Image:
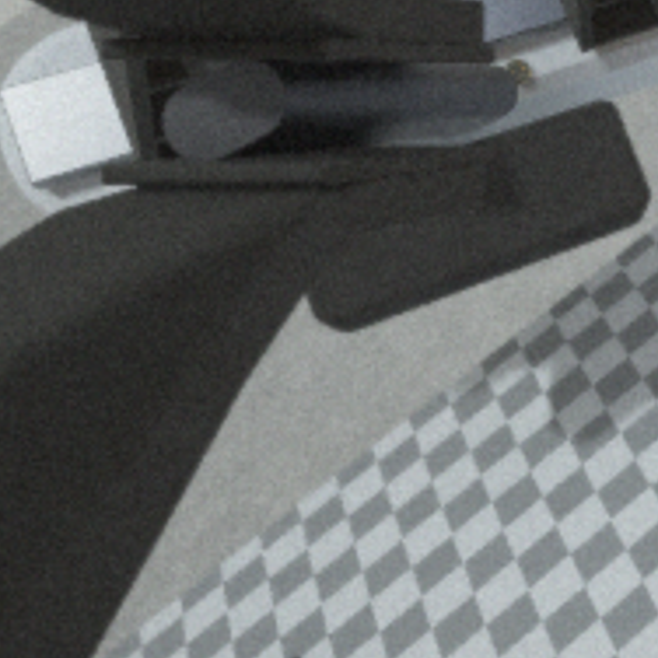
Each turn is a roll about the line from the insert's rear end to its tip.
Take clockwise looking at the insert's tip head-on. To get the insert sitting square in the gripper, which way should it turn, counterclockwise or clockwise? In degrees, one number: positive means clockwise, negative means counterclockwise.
-26.9
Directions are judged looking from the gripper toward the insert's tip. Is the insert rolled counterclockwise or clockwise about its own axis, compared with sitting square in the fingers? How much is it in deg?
counterclockwise, 26.9 degrees
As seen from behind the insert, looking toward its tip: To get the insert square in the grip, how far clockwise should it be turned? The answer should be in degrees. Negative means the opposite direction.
26.9
